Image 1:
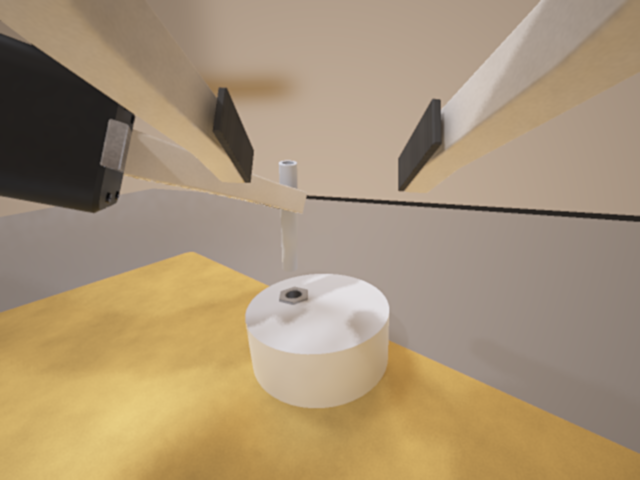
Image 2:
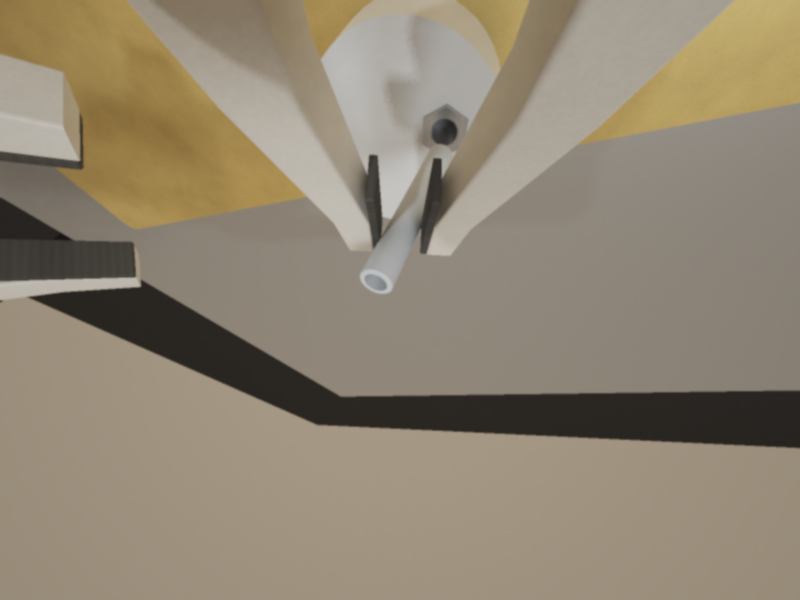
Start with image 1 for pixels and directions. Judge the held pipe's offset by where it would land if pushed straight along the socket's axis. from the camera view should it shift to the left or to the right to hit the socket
to the right
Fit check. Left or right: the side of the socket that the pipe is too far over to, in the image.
Left
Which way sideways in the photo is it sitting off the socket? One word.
left
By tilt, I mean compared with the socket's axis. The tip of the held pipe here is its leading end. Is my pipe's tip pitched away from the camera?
Yes.
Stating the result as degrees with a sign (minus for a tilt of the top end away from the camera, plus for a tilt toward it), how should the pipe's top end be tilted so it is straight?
-10°
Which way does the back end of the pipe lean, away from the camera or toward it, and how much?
Toward the camera, 10 degrees.
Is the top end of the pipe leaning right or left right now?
Right
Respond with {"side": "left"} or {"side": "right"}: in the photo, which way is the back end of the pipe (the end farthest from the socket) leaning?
{"side": "right"}
